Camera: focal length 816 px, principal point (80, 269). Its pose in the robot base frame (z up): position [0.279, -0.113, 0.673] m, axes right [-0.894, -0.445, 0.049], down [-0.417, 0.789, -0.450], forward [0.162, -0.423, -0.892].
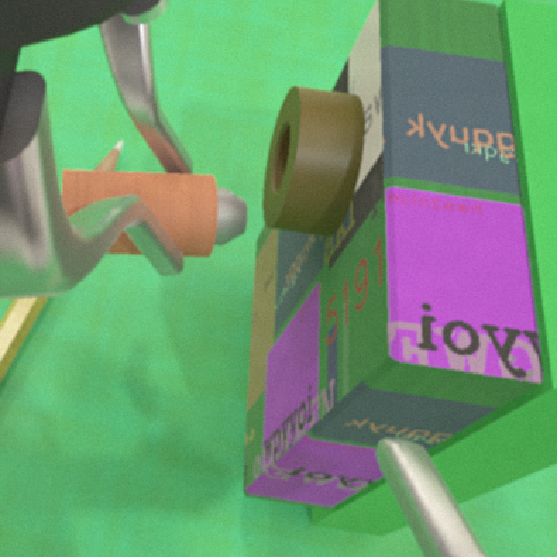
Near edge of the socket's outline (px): (287, 157)
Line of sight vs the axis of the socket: 79 degrees
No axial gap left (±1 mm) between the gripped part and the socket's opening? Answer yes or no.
No
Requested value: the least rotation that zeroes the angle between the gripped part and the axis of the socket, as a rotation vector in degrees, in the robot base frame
[0, 0, -8]
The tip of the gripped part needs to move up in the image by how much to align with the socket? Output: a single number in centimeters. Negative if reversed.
1.1
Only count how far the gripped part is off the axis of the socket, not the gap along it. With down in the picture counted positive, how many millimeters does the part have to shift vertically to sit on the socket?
-11 mm
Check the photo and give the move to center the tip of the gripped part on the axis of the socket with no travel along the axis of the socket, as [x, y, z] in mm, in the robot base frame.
[2.6, -7.9, 7.8]
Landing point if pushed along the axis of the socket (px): (267, 221)
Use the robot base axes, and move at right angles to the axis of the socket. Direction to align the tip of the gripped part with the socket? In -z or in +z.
+z
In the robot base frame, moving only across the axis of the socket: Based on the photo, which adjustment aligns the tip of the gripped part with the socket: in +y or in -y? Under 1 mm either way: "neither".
-y
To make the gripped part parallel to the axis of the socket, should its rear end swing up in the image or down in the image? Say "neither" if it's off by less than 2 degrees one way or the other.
Up
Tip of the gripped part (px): (243, 217)
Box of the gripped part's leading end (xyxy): [239, 200, 247, 234]
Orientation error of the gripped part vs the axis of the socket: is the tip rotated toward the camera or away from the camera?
Away
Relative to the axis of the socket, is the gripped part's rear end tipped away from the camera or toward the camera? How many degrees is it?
Toward, 4 degrees
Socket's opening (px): (280, 157)
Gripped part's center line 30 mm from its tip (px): (75, 211)
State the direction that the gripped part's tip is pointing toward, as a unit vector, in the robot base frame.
[-0.90, -0.44, 0.00]
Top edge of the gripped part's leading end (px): (244, 200)
